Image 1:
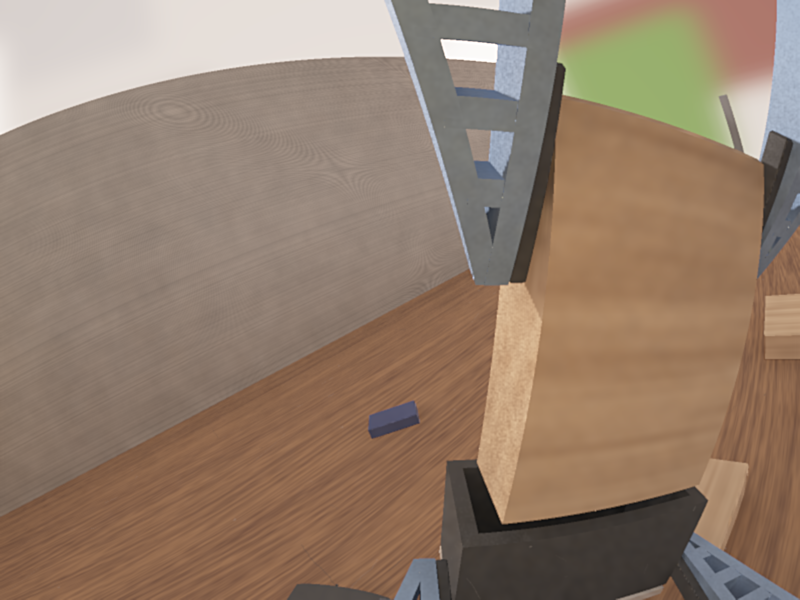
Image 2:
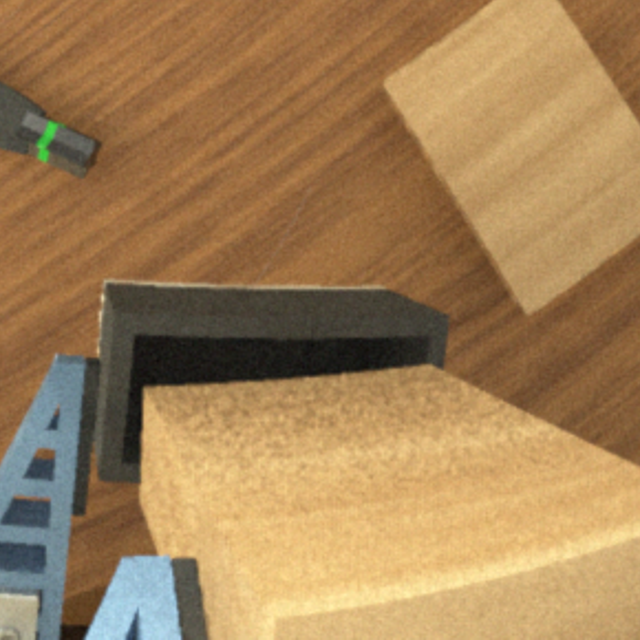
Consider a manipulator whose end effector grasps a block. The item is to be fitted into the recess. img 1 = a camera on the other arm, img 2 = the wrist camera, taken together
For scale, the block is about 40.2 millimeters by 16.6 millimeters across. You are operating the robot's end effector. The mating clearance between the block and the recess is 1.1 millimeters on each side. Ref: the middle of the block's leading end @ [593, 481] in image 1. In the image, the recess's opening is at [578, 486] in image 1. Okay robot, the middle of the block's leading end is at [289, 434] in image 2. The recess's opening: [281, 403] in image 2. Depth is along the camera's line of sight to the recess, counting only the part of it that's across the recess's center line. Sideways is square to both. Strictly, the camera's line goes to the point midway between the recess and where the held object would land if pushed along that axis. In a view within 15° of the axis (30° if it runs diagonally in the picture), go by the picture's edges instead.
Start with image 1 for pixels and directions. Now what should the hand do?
Tilt the block's tail end 2.5° left, pivoting on its leading end. Roll it 3.5° clockwise, as seen from its tail end. Move the block 2.5 mm left and 2.6 mm to the far side. Then guide it straight in.
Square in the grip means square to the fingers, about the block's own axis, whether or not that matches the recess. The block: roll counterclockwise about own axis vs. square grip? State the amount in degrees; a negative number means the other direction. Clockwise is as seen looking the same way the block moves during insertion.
0.0
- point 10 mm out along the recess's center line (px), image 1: [589, 442]
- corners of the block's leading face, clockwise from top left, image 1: [481, 468], [650, 448], [692, 486], [505, 523]
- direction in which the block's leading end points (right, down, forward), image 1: [-0.05, 0.98, 0.20]
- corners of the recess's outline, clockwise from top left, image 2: [133, 334], [429, 335], [413, 459], [121, 463]
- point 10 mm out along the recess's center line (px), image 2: [300, 425]
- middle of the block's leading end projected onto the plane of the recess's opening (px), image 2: [283, 426]
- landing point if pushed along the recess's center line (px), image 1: [589, 496]
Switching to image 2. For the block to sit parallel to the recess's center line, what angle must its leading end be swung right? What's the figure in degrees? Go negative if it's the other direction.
2.9
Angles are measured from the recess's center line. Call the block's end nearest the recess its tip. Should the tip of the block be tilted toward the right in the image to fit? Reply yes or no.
yes
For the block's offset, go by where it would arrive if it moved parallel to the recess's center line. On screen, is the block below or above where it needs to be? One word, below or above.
below
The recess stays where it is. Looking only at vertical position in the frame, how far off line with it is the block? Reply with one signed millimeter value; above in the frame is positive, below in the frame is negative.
-3.5 mm
